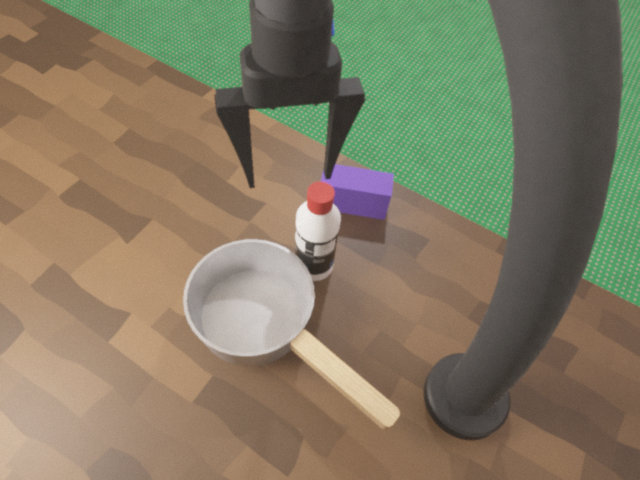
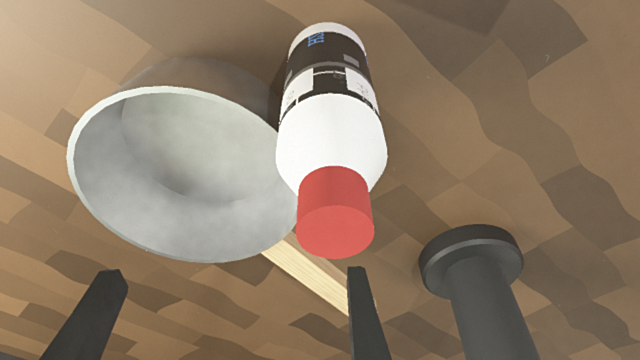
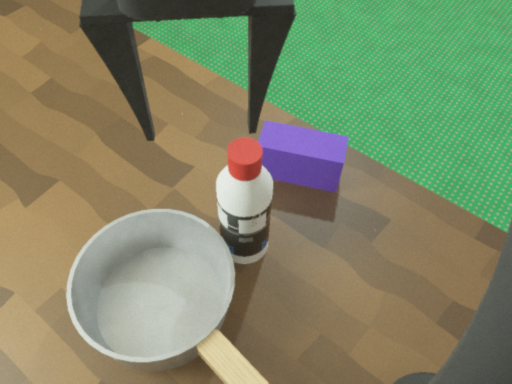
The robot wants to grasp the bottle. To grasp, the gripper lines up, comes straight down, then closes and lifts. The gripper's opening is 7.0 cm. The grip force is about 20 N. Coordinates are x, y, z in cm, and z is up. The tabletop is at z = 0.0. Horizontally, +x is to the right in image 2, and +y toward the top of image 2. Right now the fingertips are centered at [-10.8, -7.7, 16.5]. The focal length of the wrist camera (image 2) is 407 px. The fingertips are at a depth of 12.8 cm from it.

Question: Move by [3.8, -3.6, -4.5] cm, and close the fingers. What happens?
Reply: The fingers miss it, and close on air.
